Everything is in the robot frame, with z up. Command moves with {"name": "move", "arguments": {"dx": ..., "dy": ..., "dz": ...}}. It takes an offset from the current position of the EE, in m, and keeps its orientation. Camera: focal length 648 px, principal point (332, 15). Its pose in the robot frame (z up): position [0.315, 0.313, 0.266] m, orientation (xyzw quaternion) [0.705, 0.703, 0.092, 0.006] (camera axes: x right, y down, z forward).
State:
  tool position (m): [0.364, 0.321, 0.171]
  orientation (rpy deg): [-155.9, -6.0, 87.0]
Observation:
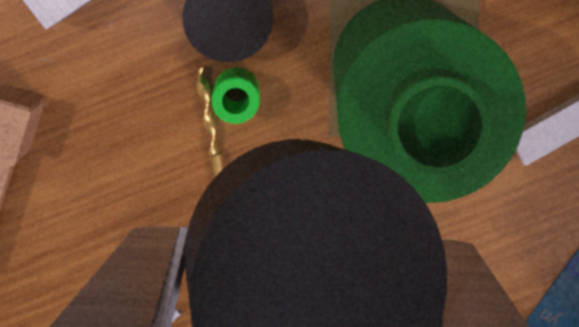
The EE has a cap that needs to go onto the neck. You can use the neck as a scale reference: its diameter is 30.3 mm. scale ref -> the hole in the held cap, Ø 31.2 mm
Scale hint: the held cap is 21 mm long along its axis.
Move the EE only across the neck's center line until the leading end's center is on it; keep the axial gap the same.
{"name": "move", "arguments": {"dx": 0.008, "dy": 0.039, "dz": 0.004}}
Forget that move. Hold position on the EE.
{"name": "move", "arguments": {"dx": 0.000, "dy": 0.000, "dz": 0.000}}
